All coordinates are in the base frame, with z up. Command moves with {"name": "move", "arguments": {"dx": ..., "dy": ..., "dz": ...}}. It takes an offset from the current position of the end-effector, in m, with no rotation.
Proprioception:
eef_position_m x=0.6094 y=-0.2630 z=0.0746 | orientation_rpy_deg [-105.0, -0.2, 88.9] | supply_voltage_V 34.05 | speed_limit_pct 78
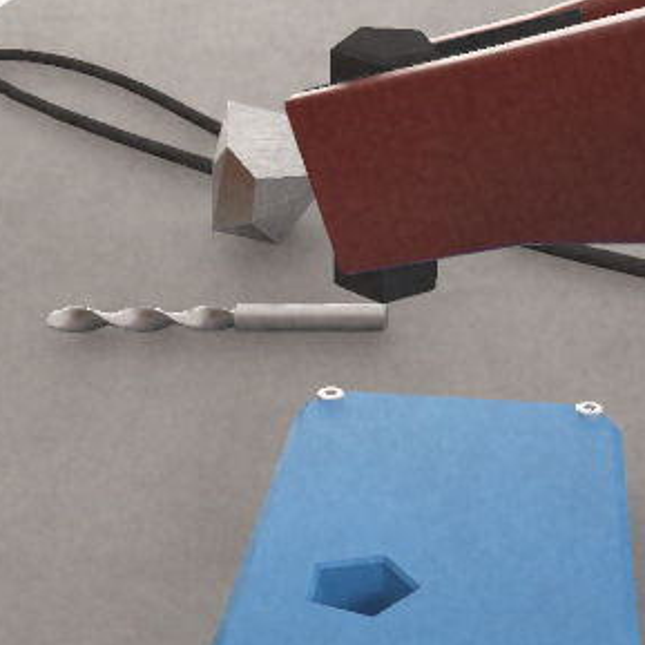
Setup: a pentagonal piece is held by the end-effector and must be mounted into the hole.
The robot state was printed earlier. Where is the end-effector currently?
x=0.6094 y=-0.2630 z=0.0746
